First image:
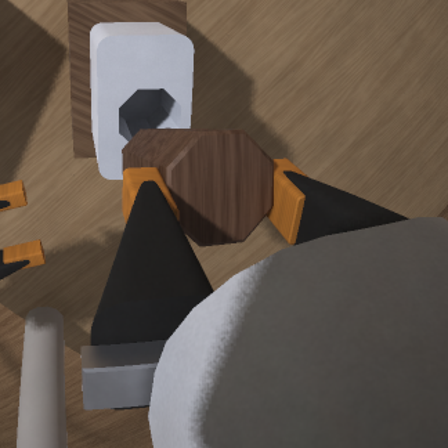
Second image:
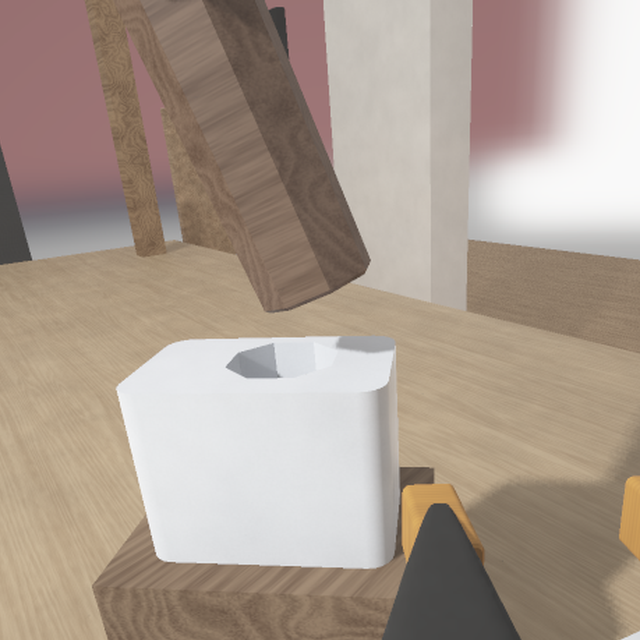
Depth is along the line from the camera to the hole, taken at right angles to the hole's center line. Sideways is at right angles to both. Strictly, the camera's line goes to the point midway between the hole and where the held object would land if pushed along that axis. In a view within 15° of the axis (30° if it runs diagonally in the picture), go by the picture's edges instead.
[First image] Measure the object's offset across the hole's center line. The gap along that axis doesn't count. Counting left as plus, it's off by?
8 mm

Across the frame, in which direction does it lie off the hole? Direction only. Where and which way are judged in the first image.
left

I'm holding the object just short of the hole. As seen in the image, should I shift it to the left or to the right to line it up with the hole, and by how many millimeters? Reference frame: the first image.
To the right, 8 mm

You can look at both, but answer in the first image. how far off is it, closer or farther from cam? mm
farther, 12 mm

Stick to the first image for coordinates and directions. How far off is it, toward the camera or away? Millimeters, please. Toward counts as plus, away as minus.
-12 mm

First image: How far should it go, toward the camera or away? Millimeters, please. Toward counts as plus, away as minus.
+12 mm

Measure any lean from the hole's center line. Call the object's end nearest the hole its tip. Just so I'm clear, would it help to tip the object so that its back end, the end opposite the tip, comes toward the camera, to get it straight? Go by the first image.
No

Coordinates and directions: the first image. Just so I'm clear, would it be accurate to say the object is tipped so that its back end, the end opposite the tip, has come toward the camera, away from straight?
Yes

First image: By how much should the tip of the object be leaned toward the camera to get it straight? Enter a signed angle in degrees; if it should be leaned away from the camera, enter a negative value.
18°

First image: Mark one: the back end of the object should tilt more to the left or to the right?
left
